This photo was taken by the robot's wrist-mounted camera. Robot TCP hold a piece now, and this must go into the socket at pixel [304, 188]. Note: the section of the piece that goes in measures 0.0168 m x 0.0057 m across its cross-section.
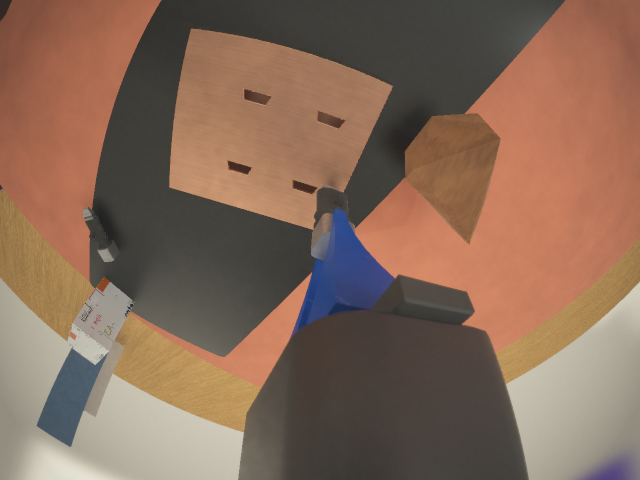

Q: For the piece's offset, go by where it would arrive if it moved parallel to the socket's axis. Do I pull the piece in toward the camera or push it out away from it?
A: Push it out away from the camera, 1.8 mm.
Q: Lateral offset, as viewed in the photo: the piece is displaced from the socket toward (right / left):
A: Right
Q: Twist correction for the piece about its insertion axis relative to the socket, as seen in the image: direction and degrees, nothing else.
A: counterclockwise 7°
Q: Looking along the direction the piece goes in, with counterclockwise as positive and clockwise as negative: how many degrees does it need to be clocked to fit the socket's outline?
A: 7°
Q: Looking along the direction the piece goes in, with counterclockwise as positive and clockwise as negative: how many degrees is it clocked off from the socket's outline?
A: -7°
